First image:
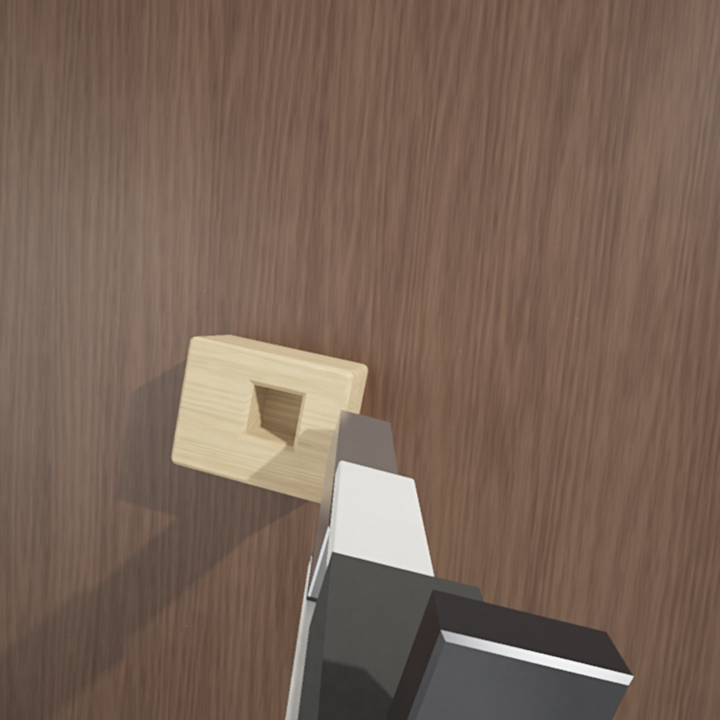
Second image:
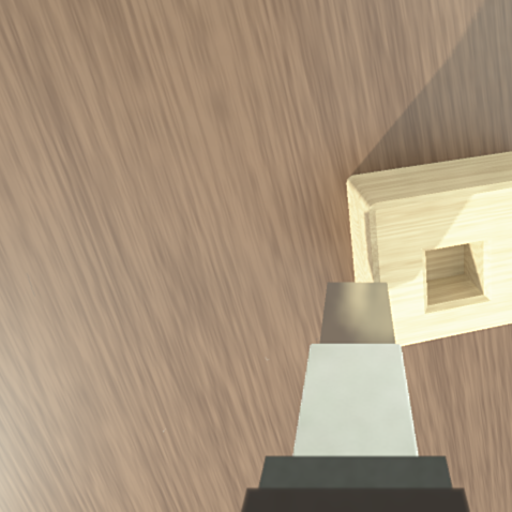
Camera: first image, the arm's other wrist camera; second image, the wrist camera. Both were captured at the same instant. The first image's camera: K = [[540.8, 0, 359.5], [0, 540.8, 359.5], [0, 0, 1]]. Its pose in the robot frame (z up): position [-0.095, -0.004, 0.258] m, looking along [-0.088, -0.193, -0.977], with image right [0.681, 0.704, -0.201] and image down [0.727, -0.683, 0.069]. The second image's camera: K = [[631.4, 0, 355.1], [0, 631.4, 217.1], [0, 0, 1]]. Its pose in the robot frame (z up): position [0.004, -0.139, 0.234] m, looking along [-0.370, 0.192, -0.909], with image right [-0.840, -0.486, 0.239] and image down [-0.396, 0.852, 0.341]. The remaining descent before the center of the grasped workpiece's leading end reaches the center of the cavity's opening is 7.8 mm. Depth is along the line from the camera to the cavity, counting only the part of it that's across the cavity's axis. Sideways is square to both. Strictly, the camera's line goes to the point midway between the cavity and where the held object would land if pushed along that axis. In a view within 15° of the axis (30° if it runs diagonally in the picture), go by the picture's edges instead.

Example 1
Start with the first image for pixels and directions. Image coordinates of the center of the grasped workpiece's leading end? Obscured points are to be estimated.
(358, 438)
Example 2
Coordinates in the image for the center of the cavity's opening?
(272, 416)
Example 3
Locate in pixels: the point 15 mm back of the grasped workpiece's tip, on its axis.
(358, 453)
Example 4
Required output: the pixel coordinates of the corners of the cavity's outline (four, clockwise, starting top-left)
(252, 384), (301, 396), (292, 447), (243, 435)
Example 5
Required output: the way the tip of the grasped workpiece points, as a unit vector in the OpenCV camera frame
[0.00, -0.24, 0.97]
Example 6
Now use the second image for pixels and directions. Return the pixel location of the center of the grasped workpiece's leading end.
(357, 309)
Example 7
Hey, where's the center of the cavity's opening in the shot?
(457, 275)
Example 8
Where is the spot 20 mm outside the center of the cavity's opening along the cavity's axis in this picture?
(479, 300)
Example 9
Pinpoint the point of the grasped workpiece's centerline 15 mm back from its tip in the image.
(357, 327)
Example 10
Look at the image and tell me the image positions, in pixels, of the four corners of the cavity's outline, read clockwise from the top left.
(427, 252), (486, 242), (486, 297), (429, 308)
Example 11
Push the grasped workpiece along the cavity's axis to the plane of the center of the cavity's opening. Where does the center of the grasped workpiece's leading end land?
(352, 299)
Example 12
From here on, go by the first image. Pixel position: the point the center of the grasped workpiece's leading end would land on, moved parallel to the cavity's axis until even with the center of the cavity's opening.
(362, 434)
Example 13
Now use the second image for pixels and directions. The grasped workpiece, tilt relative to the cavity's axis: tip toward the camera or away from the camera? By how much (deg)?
Away, 13.0°
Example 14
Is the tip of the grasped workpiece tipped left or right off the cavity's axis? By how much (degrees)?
Right, 8.0°
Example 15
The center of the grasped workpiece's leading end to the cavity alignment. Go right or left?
Right
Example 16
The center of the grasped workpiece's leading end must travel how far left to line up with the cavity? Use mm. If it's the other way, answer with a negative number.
-37
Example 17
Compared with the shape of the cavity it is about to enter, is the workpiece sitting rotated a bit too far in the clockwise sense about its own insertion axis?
Yes
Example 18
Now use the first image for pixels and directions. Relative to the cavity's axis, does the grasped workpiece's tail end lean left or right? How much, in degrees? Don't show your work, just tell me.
Right, 11.4°
